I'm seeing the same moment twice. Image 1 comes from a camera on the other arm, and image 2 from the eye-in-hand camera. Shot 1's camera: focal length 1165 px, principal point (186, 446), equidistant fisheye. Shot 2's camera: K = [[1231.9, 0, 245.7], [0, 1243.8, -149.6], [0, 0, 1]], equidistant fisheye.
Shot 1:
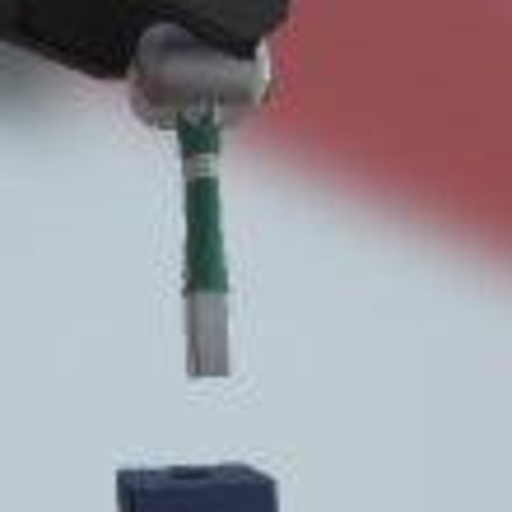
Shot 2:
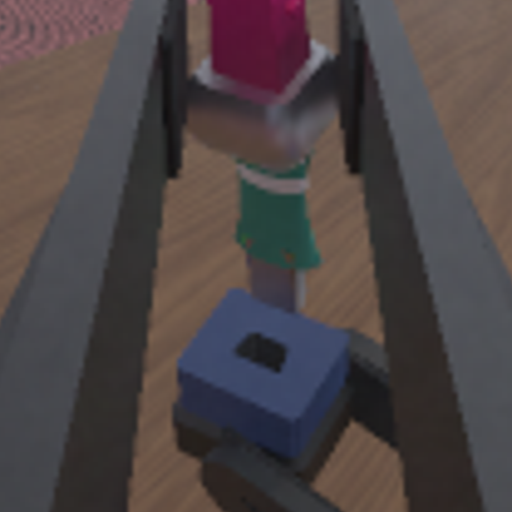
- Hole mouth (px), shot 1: (192, 474)
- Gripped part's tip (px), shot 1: (209, 377)
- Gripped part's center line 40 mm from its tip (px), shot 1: (195, 58)
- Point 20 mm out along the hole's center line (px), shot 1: (188, 312)
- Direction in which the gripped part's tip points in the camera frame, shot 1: [0.04, 1.00, 0.04]
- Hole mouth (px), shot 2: (263, 350)
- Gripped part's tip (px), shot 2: (281, 296)
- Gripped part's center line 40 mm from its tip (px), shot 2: (263, 81)
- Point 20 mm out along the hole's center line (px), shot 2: (262, 266)
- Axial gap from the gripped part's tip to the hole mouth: 1.21 cm
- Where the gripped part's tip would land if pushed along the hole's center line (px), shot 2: (281, 345)
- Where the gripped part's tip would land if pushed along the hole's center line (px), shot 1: (212, 475)
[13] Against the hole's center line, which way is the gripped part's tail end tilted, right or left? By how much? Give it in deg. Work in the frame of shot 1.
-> Left, 1 degree
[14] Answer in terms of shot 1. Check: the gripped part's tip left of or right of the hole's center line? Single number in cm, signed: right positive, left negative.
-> 0.24
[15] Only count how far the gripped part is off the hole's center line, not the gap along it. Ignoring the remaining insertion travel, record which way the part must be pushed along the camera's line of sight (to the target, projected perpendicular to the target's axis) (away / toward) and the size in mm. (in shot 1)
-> Away, 1.5 mm
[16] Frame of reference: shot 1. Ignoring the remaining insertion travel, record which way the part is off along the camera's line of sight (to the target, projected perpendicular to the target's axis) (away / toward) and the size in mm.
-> Toward, 1.5 mm
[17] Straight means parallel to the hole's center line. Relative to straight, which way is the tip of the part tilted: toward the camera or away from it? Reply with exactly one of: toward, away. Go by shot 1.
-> toward
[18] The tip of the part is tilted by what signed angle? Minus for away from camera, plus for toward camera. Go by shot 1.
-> +3°
